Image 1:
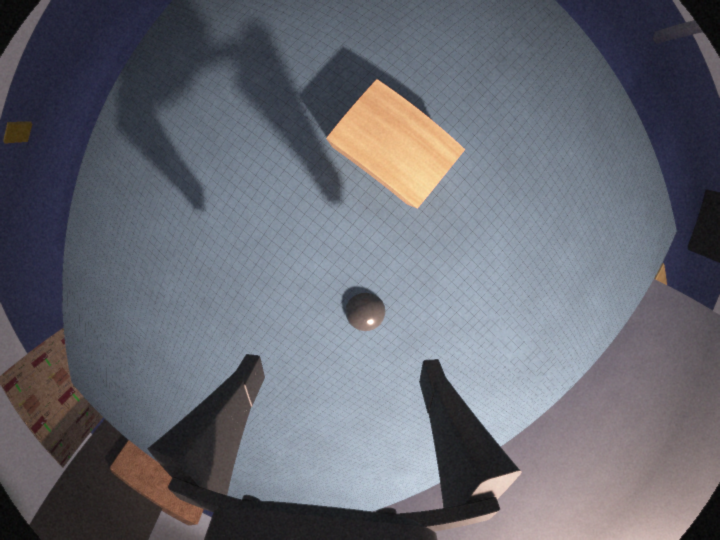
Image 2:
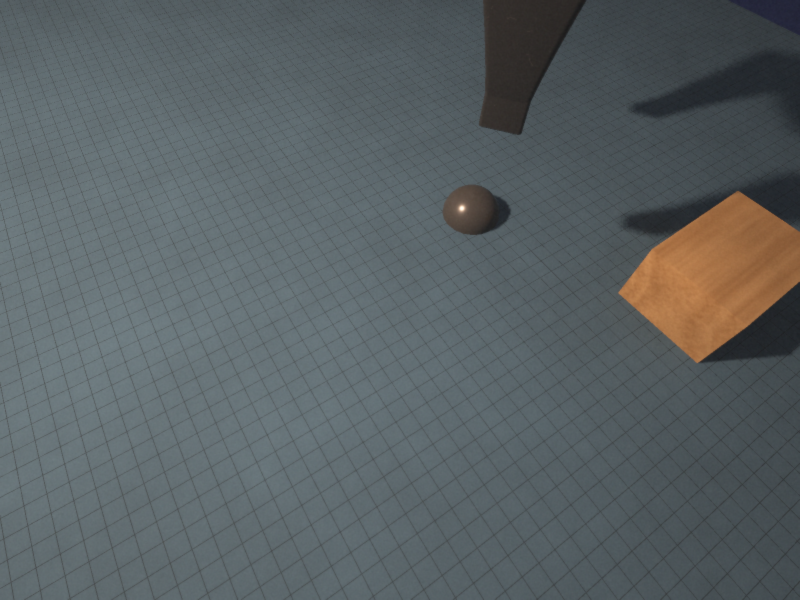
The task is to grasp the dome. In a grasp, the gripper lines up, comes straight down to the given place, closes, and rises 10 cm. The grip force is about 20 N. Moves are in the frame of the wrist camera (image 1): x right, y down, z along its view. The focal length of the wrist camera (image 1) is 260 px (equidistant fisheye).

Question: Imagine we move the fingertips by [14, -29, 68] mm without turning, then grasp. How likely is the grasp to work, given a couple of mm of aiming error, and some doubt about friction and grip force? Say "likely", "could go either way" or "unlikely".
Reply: unlikely

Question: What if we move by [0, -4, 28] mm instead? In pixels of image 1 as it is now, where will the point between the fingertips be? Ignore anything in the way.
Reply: [343, 349]

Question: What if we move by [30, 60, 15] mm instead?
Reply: [389, 442]
